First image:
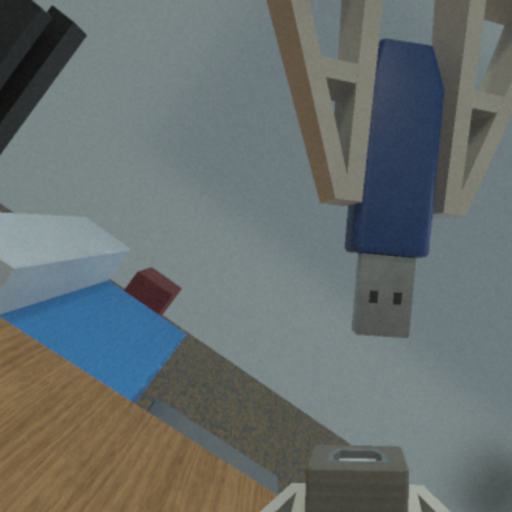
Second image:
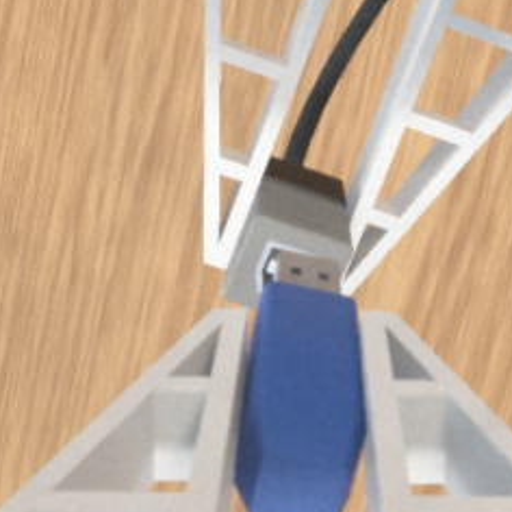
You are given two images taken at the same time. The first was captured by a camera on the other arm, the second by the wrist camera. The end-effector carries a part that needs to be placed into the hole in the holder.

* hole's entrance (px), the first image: (357, 455)
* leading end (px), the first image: (377, 333)
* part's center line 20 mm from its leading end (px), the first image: (389, 200)
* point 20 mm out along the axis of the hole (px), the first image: (359, 340)
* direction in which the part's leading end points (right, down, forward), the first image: [-0.09, 0.99, 0.07]
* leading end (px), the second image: (303, 279)
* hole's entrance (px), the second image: (287, 274)
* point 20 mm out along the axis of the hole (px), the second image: (289, 353)
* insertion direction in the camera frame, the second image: [-0.06, -0.31, 0.95]
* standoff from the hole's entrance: 22 mm
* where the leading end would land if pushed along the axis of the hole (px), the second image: (299, 202)
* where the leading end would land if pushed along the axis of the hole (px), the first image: (375, 476)
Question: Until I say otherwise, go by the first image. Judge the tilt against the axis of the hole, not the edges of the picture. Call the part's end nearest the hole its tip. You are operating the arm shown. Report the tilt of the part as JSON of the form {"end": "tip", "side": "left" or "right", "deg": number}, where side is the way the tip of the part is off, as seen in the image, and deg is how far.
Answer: {"end": "tip", "side": "left", "deg": 4}
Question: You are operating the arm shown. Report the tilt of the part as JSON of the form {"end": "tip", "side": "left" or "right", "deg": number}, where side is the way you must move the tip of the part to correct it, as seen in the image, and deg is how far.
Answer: {"end": "tip", "side": "right", "deg": 4}
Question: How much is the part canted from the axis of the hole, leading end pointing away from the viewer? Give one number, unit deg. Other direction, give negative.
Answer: 4
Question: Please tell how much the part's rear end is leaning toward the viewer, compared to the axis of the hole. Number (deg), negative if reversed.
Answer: 4
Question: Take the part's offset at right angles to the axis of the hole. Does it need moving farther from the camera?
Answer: Yes.
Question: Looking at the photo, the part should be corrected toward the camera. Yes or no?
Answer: No
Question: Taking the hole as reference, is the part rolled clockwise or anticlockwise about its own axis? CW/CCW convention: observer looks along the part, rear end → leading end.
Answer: anticlockwise
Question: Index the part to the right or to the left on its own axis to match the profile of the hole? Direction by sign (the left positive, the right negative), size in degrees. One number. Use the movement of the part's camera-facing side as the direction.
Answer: 8
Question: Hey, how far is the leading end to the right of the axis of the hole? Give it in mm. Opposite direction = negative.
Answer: 3
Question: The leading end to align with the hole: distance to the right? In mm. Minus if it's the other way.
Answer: -3
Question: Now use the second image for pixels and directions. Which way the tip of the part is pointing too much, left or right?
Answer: It points too much to the right.
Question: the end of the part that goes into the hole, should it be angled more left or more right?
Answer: left
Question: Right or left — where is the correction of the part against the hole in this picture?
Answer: Left
